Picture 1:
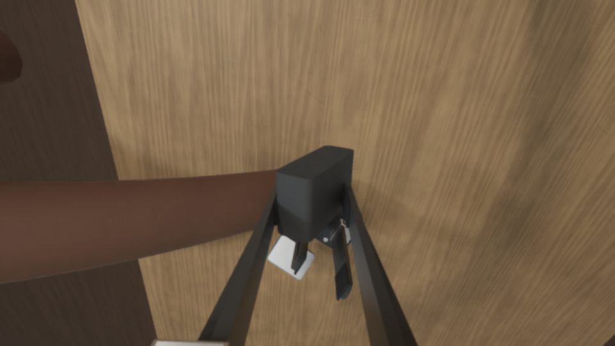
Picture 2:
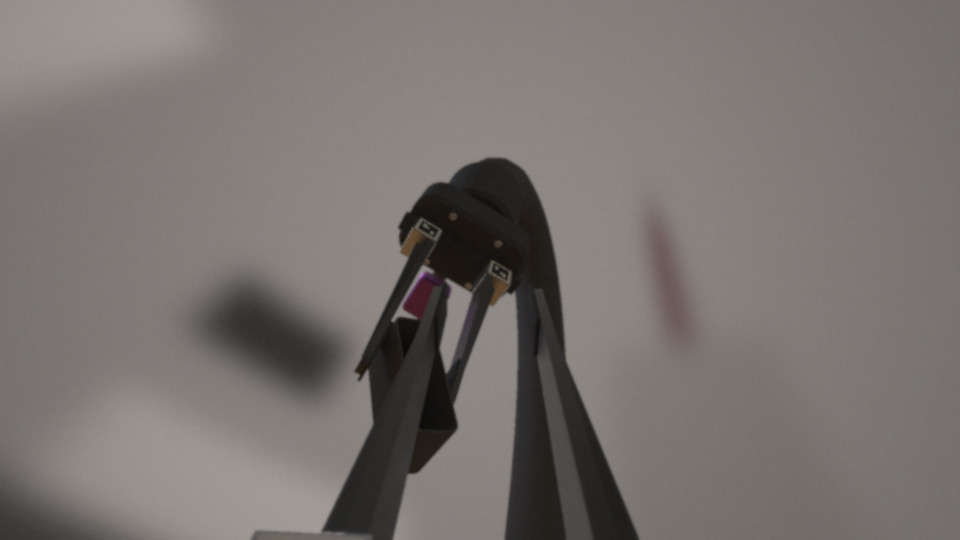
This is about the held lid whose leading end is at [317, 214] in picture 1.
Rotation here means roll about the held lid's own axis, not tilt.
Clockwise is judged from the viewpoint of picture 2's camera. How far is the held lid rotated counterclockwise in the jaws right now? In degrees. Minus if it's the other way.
28
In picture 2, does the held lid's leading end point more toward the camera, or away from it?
Toward
